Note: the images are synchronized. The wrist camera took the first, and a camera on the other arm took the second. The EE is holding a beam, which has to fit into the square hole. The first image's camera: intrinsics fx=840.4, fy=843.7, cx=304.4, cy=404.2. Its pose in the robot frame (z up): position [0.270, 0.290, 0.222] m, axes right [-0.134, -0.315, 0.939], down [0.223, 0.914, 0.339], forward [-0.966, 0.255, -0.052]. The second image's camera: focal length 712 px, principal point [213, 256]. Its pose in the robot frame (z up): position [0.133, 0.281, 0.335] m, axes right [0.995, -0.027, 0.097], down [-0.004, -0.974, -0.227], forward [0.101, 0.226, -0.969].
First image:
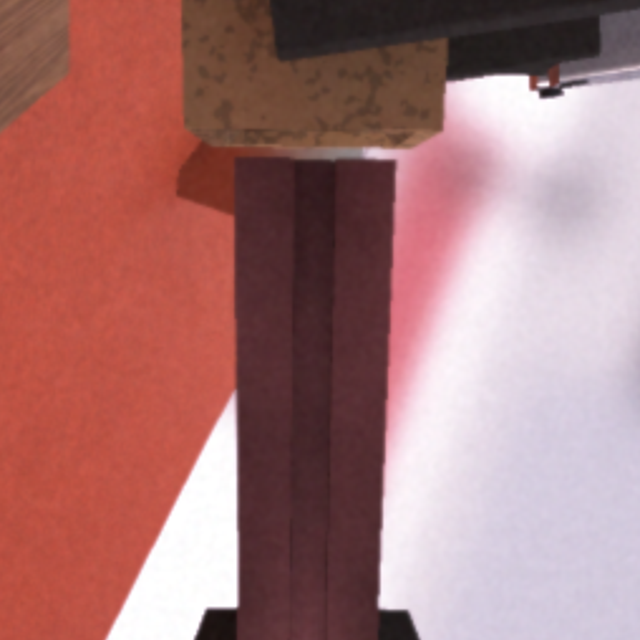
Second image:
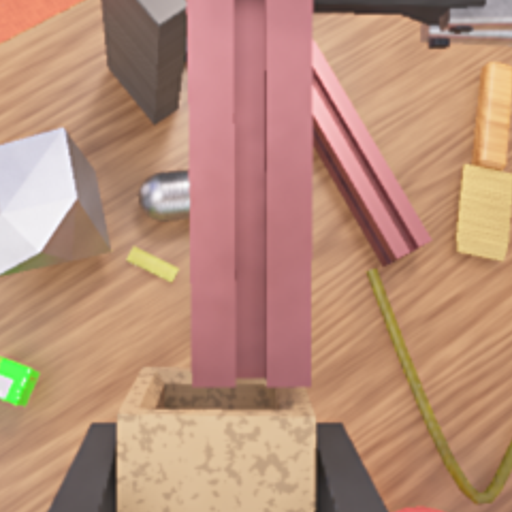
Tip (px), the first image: [314, 161]
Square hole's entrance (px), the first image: [312, 139]
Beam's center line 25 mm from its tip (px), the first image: [311, 345]
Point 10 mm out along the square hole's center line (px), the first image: [311, 213]
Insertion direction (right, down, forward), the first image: [0.01, -0.97, -0.23]
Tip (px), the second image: [250, 372]
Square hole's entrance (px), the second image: [218, 388]
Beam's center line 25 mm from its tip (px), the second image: [249, 234]
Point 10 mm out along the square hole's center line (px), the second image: [218, 334]
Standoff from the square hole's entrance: 3.2 mm
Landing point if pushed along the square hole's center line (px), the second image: [250, 389]
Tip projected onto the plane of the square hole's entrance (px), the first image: [314, 136]

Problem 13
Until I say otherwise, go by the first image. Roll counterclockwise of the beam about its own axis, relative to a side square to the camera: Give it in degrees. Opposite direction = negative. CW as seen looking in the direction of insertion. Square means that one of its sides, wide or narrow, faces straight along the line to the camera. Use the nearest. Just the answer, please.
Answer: -1

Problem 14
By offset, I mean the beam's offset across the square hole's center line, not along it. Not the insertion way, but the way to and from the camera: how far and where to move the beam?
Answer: 5.8 mm farther from the camera

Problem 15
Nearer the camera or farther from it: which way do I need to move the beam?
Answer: Farther from it.

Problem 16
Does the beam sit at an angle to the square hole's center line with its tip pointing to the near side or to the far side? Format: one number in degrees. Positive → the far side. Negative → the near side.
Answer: -1

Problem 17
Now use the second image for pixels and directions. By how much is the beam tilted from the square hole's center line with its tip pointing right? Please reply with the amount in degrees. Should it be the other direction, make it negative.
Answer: 1

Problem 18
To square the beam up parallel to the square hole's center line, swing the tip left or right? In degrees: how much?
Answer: 1 deg left
